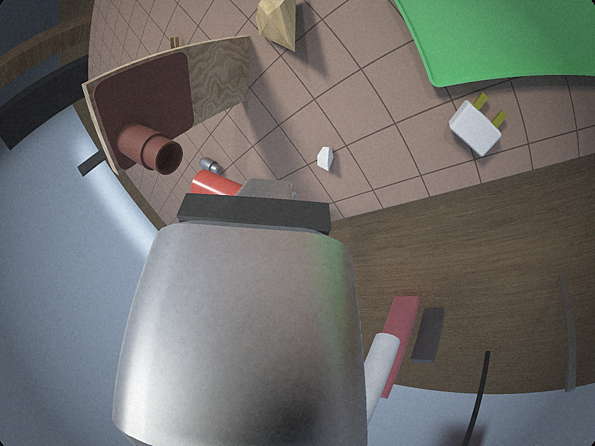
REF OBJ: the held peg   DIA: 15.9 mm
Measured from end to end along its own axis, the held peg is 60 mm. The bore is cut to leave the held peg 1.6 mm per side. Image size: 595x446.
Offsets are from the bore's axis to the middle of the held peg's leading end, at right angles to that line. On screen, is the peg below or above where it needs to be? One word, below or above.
below

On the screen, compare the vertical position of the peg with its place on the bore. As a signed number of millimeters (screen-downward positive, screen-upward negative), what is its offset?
+4 mm

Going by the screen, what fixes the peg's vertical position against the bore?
Bring it higher

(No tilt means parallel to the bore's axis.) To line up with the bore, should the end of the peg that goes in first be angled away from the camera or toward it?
away
